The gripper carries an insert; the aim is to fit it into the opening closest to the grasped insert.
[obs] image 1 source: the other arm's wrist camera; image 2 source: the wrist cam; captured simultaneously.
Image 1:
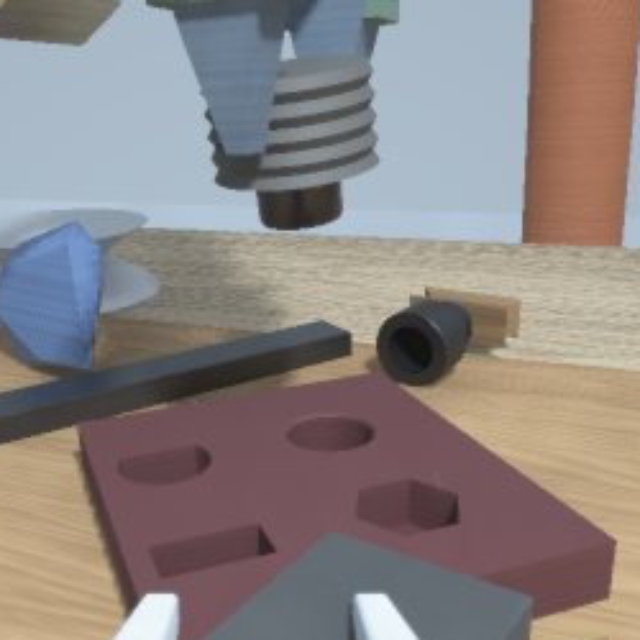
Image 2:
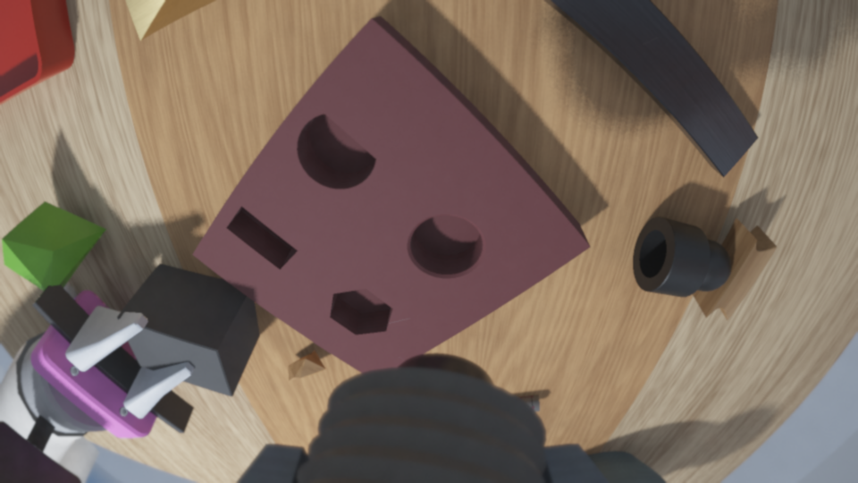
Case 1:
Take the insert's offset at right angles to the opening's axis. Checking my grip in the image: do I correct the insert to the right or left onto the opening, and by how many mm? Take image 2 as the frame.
Left, 0.7 mm
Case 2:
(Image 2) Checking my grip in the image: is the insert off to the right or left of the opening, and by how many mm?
Right, 0.7 mm
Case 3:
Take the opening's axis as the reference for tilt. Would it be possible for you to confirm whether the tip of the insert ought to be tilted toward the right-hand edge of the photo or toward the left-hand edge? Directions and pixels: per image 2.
It ought to be tilted toward the left-hand edge.
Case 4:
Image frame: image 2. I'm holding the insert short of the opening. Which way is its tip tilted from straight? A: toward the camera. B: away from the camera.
B
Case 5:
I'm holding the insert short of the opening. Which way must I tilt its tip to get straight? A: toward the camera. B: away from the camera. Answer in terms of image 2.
A
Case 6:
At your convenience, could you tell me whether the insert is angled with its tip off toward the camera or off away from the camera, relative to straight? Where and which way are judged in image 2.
Away
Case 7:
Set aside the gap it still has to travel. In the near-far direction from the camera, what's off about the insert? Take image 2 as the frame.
It's too near the camera.
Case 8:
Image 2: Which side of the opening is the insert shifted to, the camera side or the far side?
The camera side, 7.3 mm.
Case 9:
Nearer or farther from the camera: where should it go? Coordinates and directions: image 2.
farther
